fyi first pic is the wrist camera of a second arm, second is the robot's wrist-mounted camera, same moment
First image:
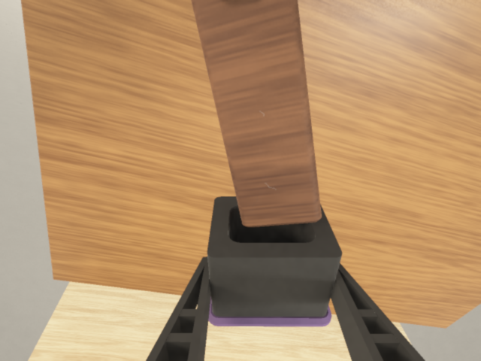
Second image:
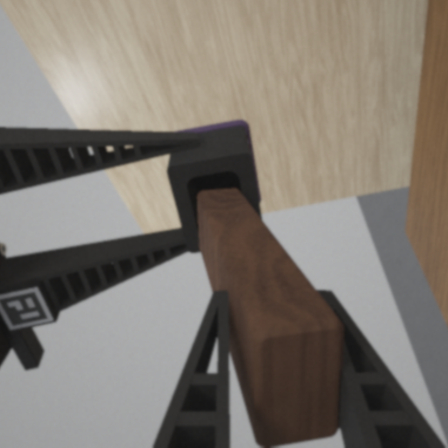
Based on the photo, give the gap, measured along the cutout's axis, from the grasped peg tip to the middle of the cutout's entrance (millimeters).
3.0 mm
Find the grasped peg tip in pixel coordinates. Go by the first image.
[281, 213]
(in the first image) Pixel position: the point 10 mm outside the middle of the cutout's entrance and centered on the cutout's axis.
[272, 190]
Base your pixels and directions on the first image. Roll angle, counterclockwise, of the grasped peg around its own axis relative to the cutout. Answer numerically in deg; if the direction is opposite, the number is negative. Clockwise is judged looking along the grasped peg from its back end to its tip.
-10
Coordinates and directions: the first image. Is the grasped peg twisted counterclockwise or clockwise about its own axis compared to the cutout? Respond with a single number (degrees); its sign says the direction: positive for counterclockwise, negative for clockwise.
-10
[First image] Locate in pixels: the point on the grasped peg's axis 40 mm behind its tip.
[253, 45]
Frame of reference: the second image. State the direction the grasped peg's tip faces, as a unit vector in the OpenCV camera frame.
[-0.16, -0.22, 0.96]
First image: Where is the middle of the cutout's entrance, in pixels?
[269, 222]
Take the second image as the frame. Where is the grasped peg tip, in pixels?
[219, 219]
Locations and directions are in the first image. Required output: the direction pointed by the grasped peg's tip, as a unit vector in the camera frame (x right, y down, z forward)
[0.21, 0.92, 0.34]
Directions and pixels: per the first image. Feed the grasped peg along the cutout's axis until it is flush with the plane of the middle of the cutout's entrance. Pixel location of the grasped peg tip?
[281, 222]
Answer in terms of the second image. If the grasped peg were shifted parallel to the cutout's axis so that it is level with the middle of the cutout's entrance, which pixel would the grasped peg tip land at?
[219, 214]
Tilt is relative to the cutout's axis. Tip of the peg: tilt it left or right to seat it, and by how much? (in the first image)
Left by 13°
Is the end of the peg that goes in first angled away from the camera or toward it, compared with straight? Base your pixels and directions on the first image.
toward
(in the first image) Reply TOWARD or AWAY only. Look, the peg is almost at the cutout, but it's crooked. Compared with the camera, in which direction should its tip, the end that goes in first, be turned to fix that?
AWAY
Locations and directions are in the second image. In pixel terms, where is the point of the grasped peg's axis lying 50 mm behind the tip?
[264, 312]
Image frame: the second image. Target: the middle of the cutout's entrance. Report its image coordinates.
[218, 206]
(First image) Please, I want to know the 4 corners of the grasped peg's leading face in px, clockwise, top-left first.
[252, 207], [315, 201], [318, 222], [246, 227]
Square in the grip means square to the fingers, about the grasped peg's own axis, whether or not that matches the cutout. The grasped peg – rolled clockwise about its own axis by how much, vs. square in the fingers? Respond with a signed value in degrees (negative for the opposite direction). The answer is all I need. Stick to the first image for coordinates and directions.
-1
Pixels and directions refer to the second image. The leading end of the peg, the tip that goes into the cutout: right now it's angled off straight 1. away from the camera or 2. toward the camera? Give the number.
1
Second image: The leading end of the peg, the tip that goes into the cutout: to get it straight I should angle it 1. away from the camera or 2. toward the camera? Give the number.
2
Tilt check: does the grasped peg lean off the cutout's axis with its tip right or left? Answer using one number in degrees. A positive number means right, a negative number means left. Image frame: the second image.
-8
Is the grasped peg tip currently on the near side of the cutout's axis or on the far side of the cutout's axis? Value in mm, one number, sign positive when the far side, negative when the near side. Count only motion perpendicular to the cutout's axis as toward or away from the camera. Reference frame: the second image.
2.9
